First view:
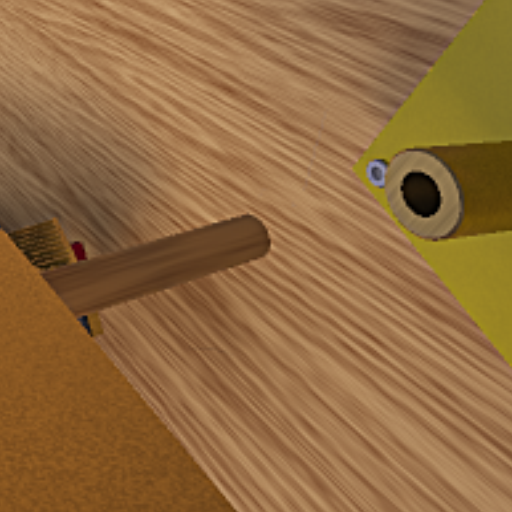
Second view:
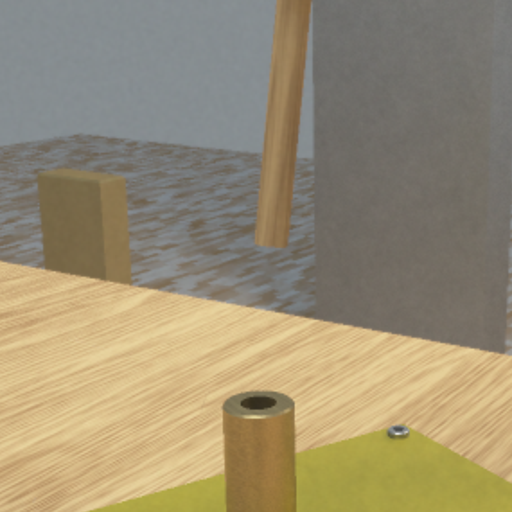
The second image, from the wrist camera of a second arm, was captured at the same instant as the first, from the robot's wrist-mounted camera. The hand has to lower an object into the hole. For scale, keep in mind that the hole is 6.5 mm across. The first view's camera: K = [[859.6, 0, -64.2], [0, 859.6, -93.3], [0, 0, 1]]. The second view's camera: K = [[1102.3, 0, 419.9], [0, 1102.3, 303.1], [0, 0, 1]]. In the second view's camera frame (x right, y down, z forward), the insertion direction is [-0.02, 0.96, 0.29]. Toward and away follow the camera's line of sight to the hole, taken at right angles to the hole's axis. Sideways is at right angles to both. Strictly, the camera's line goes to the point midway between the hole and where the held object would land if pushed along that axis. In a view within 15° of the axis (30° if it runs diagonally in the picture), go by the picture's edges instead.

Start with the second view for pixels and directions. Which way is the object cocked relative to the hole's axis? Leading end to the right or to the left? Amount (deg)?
Left, 7°

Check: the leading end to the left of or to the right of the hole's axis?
Right

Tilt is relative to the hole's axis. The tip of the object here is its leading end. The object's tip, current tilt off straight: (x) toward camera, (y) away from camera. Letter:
x

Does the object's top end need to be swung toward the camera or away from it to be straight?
The top end needs to be swung toward the camera.

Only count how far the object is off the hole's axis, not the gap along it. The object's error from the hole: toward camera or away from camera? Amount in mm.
Toward camera, 3.0 mm.

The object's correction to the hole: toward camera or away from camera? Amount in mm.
Away from camera, 3.0 mm.
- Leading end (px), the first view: [252, 236]
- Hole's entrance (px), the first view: [420, 193]
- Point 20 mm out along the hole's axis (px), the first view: [318, 204]
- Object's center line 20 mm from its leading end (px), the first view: [143, 269]
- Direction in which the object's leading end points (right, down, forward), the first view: [0.86, 0.00, 0.52]
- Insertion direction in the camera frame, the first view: [0.92, 0.05, 0.39]
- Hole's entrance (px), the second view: [258, 402]
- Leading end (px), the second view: [271, 244]
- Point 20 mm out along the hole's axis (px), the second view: [255, 296]
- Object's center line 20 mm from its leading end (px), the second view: [282, 126]
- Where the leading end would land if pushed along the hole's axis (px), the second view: [274, 408]
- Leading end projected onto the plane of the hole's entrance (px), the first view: [410, 217]
